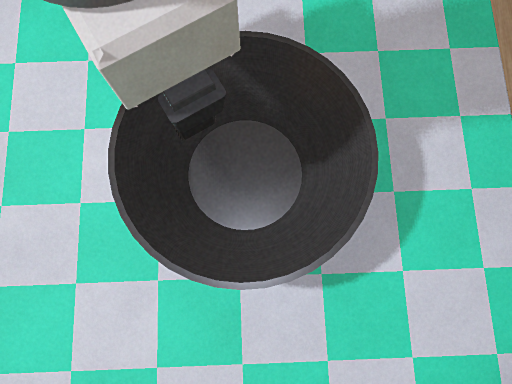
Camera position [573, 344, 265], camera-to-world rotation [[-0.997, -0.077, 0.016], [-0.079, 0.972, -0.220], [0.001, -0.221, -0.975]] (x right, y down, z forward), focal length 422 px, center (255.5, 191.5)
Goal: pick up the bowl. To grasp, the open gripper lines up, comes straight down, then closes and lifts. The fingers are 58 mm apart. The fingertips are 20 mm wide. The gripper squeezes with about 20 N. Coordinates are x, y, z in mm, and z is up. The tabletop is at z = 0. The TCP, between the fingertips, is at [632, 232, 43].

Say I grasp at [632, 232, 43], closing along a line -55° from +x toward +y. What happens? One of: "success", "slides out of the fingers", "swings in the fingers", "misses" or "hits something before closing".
swings in the fingers
